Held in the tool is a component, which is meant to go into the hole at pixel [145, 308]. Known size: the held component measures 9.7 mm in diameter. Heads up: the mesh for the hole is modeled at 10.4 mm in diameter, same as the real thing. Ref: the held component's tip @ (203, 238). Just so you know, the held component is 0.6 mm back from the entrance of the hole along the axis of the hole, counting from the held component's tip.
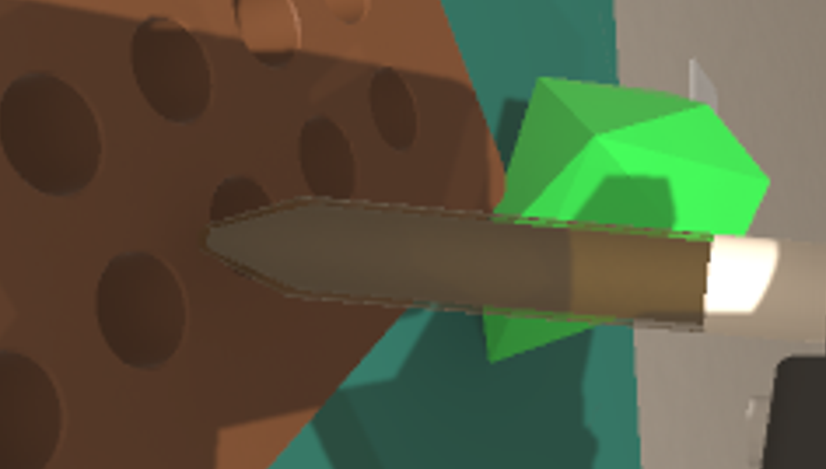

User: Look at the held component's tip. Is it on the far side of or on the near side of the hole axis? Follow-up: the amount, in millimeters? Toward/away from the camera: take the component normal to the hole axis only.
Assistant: 8.4 mm to the far side

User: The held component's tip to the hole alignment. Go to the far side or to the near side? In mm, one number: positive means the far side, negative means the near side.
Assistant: -8.4

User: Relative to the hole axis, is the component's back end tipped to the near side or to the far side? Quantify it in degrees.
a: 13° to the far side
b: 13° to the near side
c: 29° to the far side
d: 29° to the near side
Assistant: a

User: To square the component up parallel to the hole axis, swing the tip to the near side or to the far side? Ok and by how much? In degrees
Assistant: 13° to the far side

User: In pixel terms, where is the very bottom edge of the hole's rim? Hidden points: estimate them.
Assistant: (157, 366)

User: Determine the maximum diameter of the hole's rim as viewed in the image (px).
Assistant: 117

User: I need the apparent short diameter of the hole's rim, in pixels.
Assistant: 88

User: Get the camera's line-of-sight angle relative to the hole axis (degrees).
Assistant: 50

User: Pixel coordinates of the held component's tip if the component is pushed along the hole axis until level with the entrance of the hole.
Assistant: (197, 239)

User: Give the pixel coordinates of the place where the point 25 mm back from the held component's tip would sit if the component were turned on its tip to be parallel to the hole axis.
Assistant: (445, 189)
